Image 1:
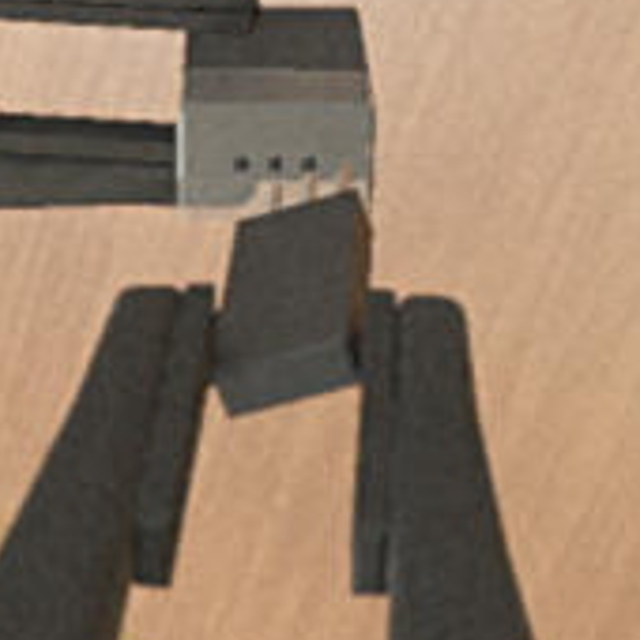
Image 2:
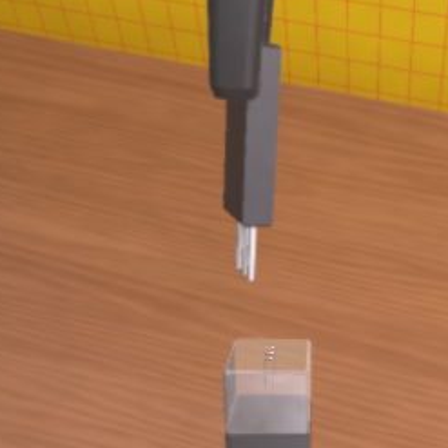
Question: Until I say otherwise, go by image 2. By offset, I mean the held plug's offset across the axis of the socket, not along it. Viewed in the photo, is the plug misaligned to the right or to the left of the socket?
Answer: Left
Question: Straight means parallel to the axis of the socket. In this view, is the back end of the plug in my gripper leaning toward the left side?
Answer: No
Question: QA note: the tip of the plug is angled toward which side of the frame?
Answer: Left
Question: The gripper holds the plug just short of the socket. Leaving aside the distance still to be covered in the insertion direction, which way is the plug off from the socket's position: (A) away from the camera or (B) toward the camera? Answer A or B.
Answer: A
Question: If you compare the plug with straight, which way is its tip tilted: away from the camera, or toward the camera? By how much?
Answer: Away from the camera, 5 degrees
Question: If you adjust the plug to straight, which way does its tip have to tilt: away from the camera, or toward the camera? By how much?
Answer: Toward the camera, 5 degrees
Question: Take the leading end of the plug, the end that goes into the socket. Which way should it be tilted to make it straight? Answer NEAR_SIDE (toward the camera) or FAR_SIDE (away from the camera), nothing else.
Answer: NEAR_SIDE
